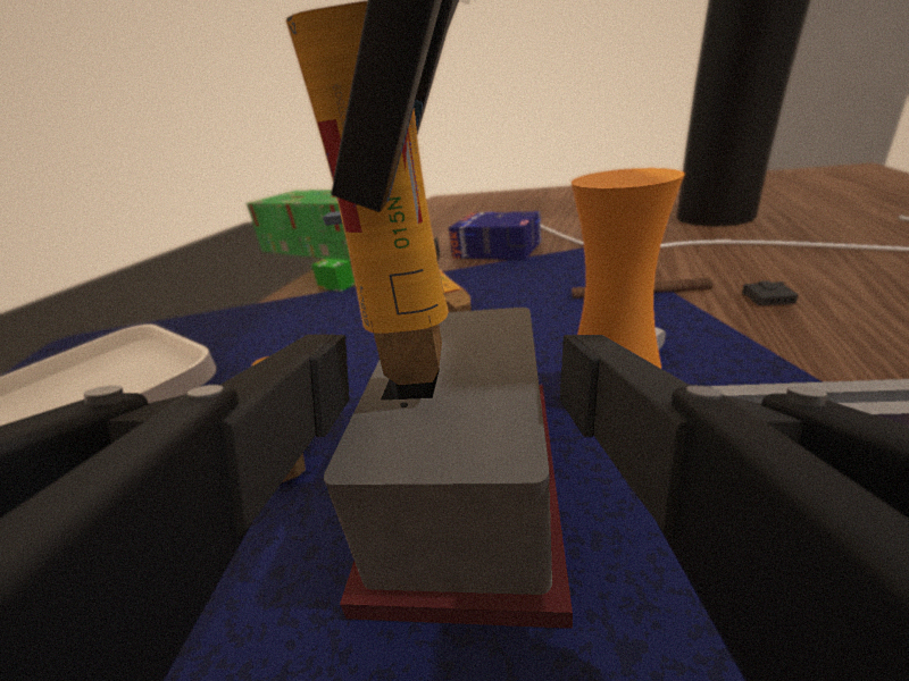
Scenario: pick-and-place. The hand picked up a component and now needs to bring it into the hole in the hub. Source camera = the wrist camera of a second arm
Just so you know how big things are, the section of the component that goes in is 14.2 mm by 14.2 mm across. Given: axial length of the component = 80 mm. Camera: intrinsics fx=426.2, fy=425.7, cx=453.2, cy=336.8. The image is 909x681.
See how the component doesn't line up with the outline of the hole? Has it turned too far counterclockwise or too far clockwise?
counterclockwise
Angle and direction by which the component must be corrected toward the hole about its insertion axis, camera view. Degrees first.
4° clockwise
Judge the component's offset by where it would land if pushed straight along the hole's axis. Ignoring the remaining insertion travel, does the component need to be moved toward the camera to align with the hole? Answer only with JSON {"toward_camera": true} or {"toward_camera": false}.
{"toward_camera": false}
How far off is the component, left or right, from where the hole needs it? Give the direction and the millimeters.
2 mm right
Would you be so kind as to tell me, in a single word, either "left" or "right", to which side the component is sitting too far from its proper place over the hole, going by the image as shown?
right
